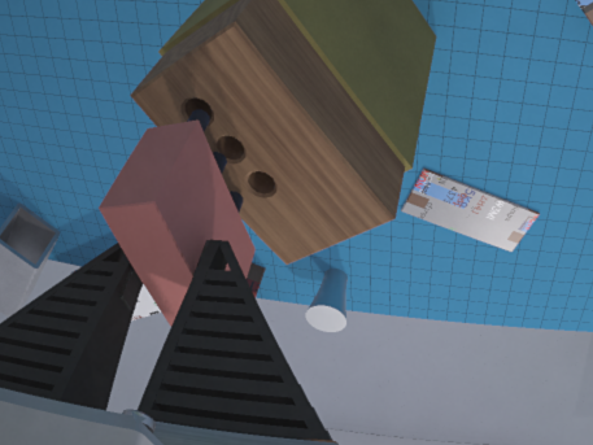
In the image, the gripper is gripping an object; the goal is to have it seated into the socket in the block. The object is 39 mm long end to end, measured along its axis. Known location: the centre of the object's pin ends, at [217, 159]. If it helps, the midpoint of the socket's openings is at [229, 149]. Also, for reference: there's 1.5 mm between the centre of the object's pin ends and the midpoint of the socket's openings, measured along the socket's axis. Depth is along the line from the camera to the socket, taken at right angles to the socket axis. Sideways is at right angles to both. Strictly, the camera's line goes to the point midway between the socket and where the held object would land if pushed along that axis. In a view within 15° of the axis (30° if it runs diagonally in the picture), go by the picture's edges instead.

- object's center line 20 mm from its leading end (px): [193, 214]
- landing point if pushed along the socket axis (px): [219, 156]

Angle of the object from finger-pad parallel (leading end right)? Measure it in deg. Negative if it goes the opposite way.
-3

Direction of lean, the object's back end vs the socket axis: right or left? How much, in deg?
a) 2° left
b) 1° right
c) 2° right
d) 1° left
c

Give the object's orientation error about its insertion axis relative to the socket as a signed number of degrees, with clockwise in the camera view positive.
22°

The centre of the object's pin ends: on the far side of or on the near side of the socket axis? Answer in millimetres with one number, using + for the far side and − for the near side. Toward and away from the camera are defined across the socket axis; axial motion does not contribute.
+3

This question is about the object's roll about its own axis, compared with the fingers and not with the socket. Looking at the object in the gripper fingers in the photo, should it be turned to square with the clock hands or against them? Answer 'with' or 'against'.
with

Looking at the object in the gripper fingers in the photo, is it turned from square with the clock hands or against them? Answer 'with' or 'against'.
against

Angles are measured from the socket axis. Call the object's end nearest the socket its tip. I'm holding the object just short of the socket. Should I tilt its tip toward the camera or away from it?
Toward the camera.

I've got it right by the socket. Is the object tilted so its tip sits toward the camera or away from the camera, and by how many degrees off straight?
Tip away from the camera, 3°
